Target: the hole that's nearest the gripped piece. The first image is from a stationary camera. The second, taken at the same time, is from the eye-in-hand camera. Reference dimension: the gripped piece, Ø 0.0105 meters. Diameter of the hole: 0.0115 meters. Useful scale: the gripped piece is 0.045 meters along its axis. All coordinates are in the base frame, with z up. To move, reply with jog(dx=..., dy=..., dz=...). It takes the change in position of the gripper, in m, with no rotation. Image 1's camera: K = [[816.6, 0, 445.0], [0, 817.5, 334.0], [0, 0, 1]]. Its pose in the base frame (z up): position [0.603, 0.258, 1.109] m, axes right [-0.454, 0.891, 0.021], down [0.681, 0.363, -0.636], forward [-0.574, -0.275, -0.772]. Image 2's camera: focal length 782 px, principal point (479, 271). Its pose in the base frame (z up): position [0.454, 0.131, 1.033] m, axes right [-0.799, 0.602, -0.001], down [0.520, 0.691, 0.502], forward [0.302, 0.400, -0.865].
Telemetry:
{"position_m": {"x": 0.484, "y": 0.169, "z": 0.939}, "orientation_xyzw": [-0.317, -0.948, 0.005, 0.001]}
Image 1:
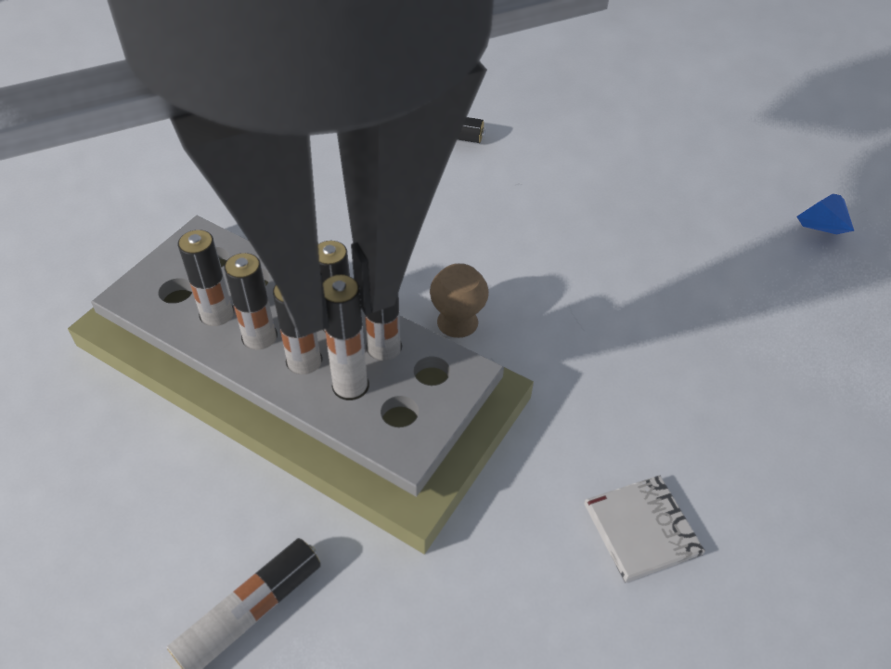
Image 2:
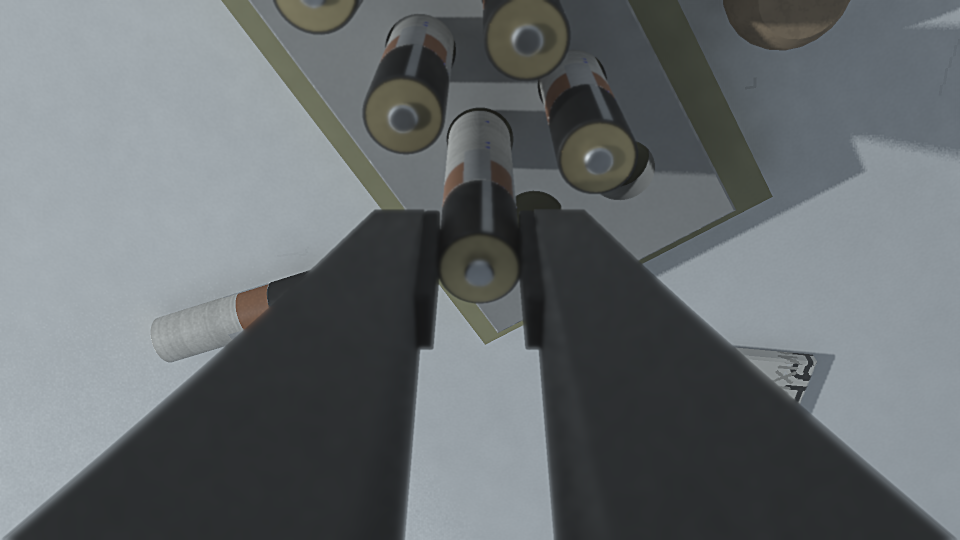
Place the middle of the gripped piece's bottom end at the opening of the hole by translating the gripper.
jog(dx=0.000, dy=0.000, dz=0.000)
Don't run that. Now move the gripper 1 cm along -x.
jog(dx=-0.010, dy=0.000, dz=0.000)
